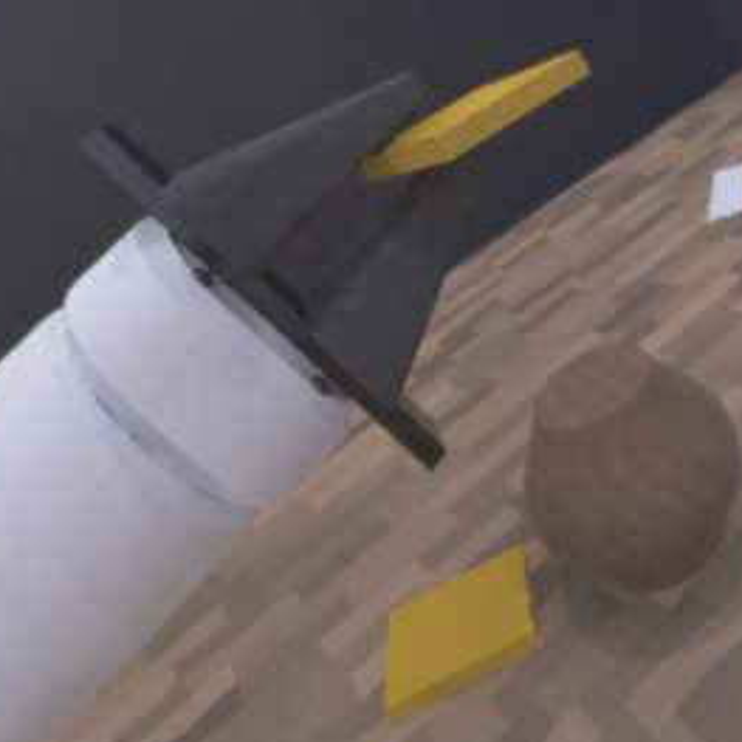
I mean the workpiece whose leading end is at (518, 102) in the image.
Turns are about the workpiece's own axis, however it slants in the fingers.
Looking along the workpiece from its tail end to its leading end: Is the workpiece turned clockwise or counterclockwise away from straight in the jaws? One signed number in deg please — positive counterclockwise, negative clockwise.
17
